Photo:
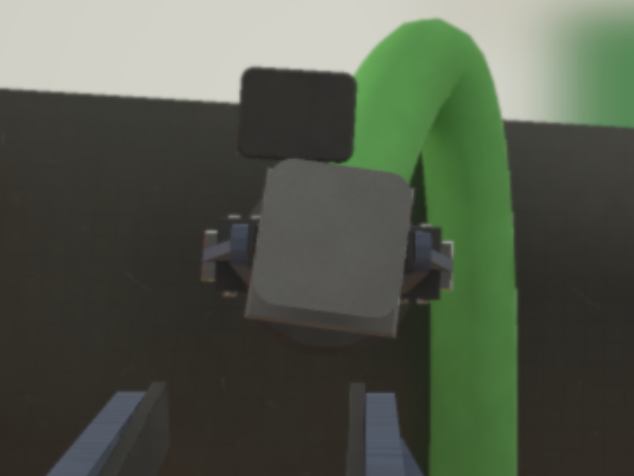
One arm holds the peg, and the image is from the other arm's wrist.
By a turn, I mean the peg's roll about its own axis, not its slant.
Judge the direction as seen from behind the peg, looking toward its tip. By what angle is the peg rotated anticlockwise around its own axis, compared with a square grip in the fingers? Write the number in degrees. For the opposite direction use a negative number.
5.5
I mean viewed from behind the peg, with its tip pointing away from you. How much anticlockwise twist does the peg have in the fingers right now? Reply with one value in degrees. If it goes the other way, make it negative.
5.5
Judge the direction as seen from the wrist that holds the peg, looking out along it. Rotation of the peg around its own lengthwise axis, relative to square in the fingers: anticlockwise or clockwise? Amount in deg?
Anticlockwise, 5.5°
